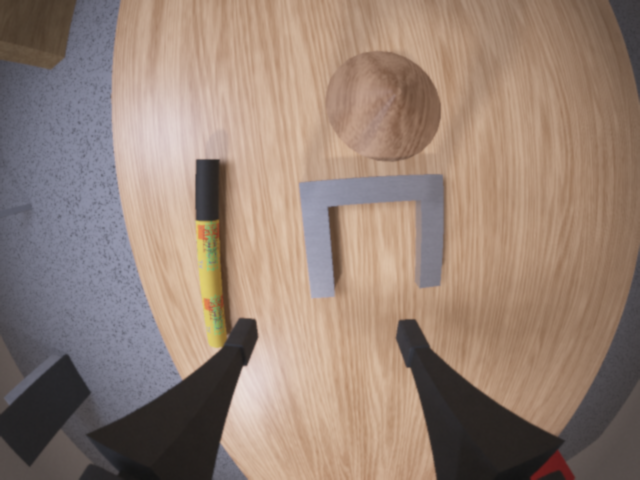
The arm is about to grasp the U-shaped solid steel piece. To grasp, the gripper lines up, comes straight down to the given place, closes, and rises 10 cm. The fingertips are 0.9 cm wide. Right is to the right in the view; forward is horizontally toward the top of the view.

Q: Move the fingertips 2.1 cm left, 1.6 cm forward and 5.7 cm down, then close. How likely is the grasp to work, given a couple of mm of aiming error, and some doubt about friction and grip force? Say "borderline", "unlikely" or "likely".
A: likely

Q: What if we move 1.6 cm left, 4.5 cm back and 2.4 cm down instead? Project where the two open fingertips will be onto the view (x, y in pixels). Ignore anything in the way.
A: (250, 361) and (355, 365)

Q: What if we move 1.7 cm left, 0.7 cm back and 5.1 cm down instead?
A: (252, 294) and (353, 296)
